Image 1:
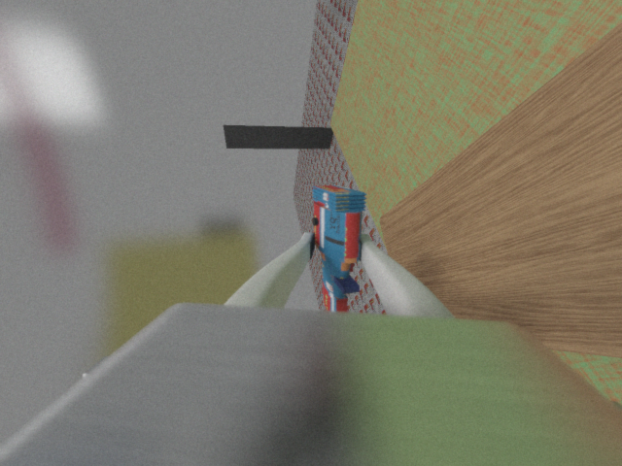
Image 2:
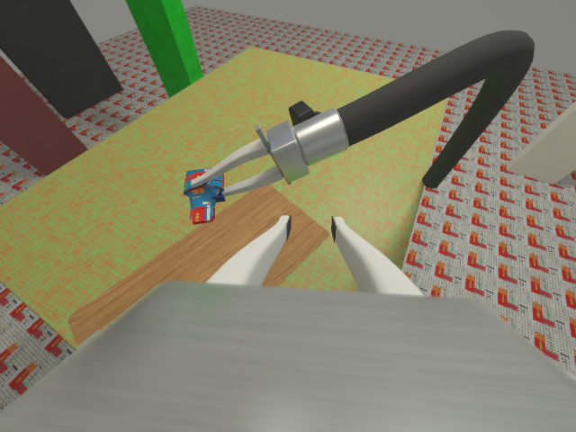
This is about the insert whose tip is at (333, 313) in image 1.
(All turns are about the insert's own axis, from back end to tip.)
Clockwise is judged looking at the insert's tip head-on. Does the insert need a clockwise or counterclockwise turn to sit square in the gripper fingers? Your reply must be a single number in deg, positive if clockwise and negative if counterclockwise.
-21
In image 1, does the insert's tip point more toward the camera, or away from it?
Away
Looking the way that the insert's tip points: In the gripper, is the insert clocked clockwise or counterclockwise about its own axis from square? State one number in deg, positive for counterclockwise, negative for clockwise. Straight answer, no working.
21
